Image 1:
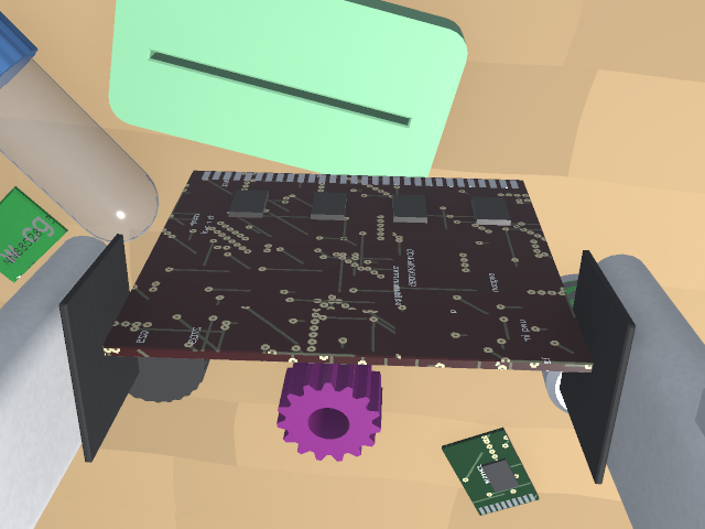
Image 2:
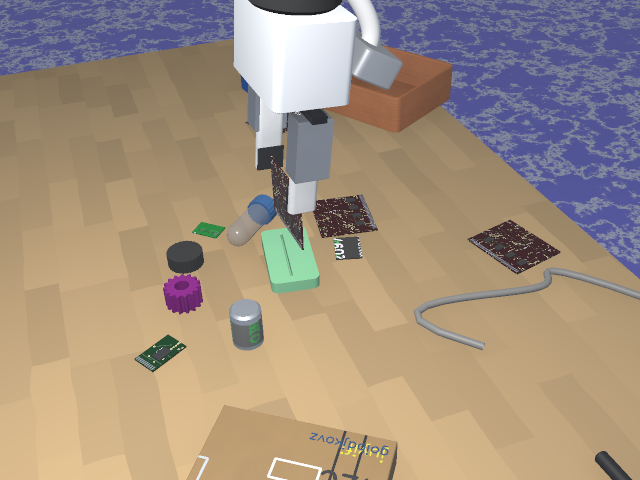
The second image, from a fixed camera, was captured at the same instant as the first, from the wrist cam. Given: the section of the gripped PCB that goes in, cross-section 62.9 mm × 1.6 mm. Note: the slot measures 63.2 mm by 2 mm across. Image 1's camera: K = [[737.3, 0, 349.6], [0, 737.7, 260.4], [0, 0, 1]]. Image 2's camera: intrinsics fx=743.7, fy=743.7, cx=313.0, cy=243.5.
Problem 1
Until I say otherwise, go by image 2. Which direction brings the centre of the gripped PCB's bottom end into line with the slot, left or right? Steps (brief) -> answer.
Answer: Leading end at (288, 229), slot at (286, 253)
Gap along the axis ≈ 41.2 mm
Pushed straight in, it lands at (291, 267)
Its miss has a component of 3.8 px right
Scale that way ≈ 1.13 px/mm
Offset = 3.8 / 1.13 = 3.4 mm
Answer: Left

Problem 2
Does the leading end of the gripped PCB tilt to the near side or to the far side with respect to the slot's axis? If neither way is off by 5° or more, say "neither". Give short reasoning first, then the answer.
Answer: Leading end at (288, 229)
50 mm back along its center line: (285, 179)
If it were straight, that would be at (285, 178)
The difference has a component of 1.0 px to the near side
At about 0.65 px/mm, that's 1.0 / 0.65 = 1.5 mm
Its rear end leans asin(1.5 / 50) = 2° that way, so its leading end points to the far side
Answer: neither

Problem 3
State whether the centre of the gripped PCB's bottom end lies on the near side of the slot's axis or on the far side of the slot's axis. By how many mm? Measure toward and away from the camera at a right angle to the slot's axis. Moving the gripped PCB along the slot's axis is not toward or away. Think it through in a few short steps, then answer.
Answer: Image 2: leading end at (288, 229), slot at (286, 253)
Image 1: leading end at (357, 178), slot at (280, 89)
Let g be the gap along the axis, d the offset away from image 2's camera, and s the offset to the right in image 2
s ≈ 3.3 mm
In image 2 it looks 20.6 mm out along the axis: 0.8 g + 0.6 d = 20.6
In image 1 it looks 20.2 mm across the axis (right is positive): -0.99 d - 0.11 s = 20.2
Solving: g = 41.3 mm, d = -20.8 mm
Answer: Near side, 20.8 mm

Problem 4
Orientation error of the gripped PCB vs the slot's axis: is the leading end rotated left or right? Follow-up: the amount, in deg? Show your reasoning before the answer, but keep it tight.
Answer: Leading end at (288, 229)
50 mm back along its center line: (285, 179)
If it were straight, that would be at (285, 178)
The difference has a component of 0.2 px left
At about 1.25 px/mm, that's 0.2 / 1.25 = 0.2 mm
Its rear end leans asin(0.2 / 50) = 0° that way
Answer: 0°

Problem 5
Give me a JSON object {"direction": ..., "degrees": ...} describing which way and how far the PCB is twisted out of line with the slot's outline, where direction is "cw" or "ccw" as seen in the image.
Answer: {"direction": "ccw", "degrees": 13}

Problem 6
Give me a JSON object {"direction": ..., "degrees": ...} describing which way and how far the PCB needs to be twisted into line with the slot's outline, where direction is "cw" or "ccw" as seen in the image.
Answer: {"direction": "cw", "degrees": 13}

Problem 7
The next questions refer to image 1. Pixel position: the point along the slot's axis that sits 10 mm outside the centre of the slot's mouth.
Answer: (274, 102)

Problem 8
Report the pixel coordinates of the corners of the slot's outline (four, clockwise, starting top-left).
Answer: (153, 51), (406, 118), (404, 125), (152, 59)

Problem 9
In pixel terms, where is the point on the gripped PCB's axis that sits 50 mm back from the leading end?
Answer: (347, 338)

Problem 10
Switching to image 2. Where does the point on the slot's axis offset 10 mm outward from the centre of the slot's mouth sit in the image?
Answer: (285, 244)

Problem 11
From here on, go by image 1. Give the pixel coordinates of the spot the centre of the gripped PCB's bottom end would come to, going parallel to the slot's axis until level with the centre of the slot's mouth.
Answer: (366, 107)
